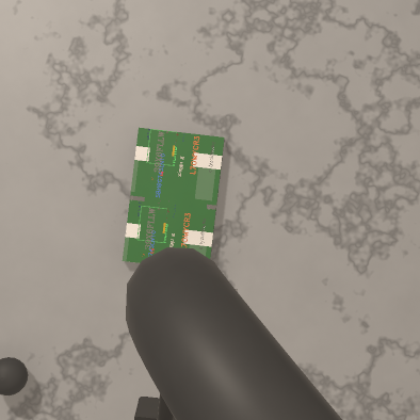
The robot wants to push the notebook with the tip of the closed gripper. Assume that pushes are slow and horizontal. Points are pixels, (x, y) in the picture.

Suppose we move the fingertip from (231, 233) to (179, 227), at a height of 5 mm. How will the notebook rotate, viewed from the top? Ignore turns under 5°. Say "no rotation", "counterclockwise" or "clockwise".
clockwise
